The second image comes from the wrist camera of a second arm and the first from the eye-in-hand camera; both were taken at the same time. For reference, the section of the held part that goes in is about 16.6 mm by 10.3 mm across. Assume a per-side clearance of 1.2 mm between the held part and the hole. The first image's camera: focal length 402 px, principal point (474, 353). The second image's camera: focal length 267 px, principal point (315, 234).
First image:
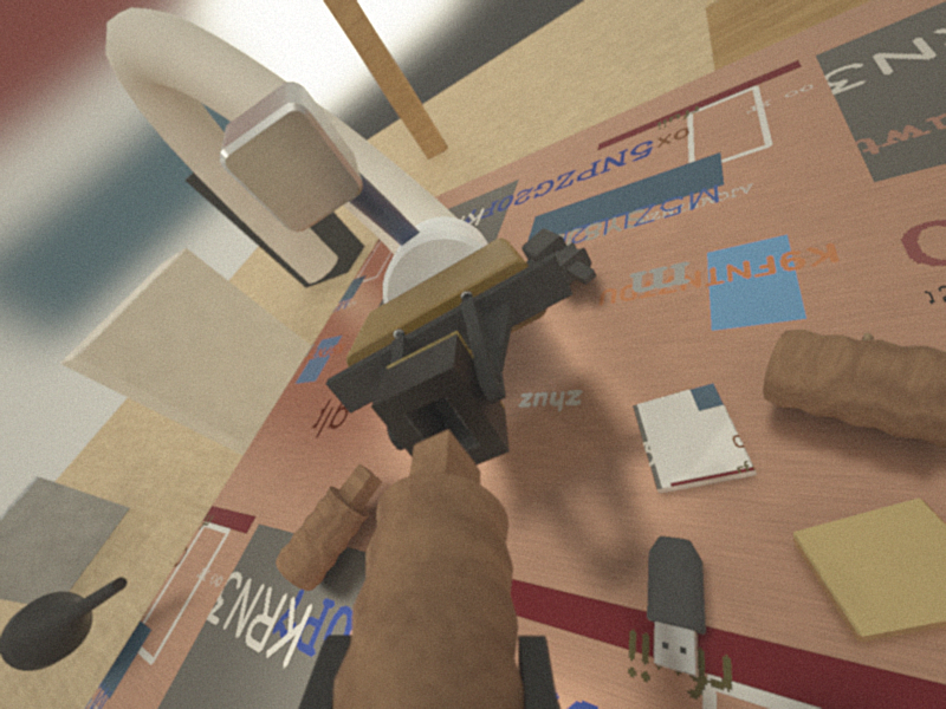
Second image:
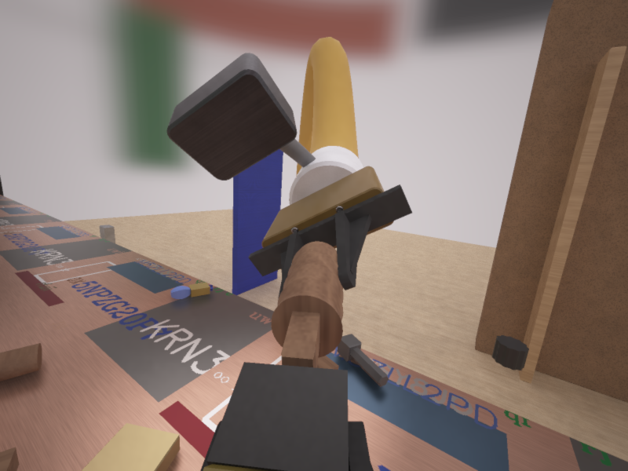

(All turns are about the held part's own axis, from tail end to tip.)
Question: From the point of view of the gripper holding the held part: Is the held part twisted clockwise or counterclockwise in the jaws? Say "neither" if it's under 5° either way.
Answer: counterclockwise
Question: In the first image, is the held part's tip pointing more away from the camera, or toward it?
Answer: away
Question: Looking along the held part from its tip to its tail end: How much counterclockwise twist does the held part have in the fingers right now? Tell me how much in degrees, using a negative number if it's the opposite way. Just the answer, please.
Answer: -29
